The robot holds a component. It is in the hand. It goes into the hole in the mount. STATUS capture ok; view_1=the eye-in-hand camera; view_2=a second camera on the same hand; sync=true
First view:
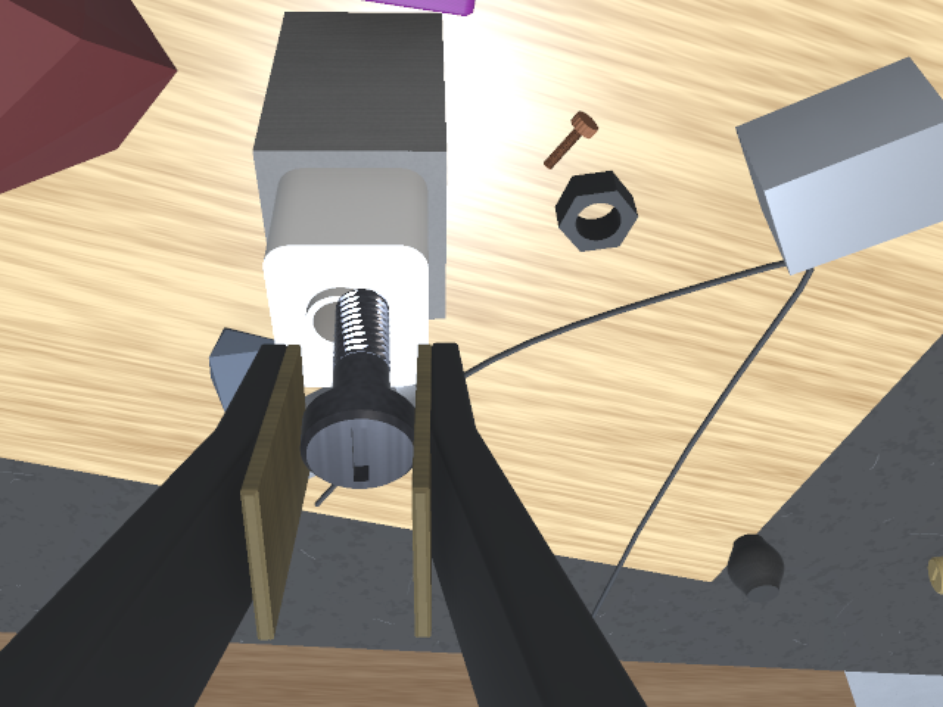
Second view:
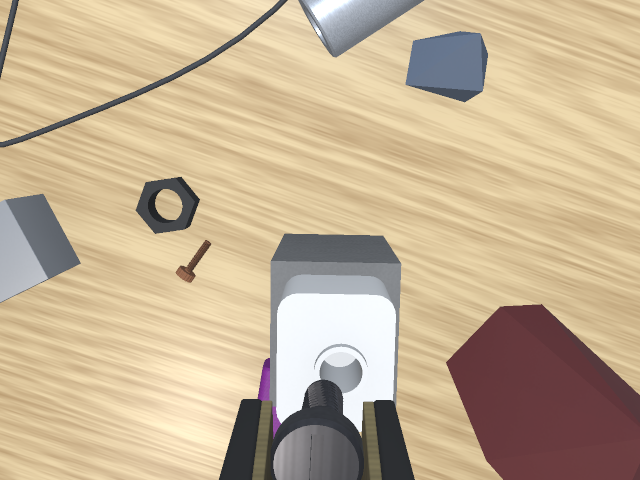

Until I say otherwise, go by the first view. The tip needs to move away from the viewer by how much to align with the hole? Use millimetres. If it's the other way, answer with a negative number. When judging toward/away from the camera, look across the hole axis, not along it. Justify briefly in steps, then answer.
The first view: tip at [362, 307], hole at [341, 323]
The second view: tip at [323, 397], hole at [340, 372]
Let g be the gap along the axis, d the offset away from the first view's camera, and s the offset to the right in the first view
s ≈ 3.5 mm
In the first view it looks -3.2 mm out along the axis: 0.67 g + 0.74 d - 0.01 s = -3.2
In the second view it looks 5.8 mm out along the axis: 0.33 g - 0.92 d - 0.19 s = 5.8
Solving: g = 2.2 mm, d = -6.2 mm
=> +6.2
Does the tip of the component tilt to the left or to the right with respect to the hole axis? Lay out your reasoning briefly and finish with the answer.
Tip at [362, 307]
30 mm back along its center line: [360, 429]
If it were straight, that would be at [354, 430]
The difference has a component of 6.7 px to the right
At about 6.22 px/mm, that's 6.7 / 6.22 = 1.1 mm
Its back end leans asin(1.1 / 30) = 2° that way, so its tip points to the left
=> Left
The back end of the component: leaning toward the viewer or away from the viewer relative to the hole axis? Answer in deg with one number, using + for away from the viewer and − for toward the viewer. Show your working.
If it were straight, the component would be seen about 41° from end-on
It's seen about 41° from end-on
Its back end leans 41 - 41 = 0°
=> 0
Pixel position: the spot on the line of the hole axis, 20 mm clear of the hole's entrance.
[335, 400]
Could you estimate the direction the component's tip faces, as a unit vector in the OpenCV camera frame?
[-0.07, -0.69, 0.72]
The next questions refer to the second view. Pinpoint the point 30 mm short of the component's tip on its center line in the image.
[317, 452]
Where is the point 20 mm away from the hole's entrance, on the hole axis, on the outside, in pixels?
[342, 403]
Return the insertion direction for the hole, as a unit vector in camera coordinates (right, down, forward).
[0.01, -0.14, 0.99]
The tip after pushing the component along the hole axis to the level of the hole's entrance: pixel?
[323, 394]
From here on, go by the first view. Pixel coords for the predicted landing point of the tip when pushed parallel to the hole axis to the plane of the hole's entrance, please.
[362, 300]
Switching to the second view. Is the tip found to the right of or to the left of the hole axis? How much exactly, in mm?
Left, 4.5 mm
